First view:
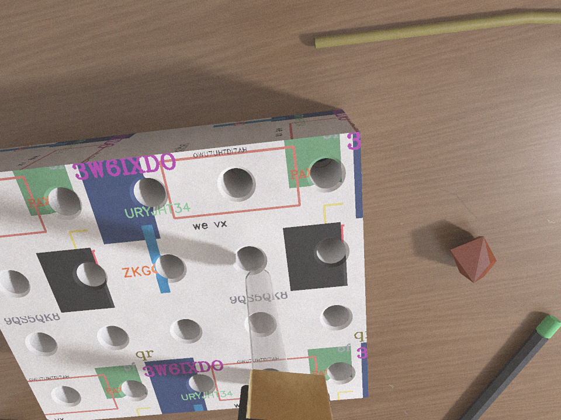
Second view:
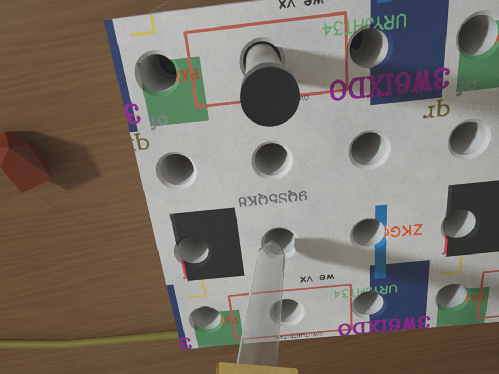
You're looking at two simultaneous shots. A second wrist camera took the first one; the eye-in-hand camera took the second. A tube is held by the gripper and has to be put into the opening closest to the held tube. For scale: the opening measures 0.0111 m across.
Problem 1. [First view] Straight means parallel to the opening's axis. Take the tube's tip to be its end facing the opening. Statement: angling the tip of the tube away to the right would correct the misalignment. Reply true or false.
true
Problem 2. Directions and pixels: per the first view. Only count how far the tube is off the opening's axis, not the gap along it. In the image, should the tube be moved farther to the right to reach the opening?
No
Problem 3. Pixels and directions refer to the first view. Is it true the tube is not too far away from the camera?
No
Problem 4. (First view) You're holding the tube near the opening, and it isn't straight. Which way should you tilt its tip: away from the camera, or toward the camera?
toward
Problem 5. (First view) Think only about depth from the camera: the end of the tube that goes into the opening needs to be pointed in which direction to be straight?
Toward the camera
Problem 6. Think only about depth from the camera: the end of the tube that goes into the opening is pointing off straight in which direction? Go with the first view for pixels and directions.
Away from the camera
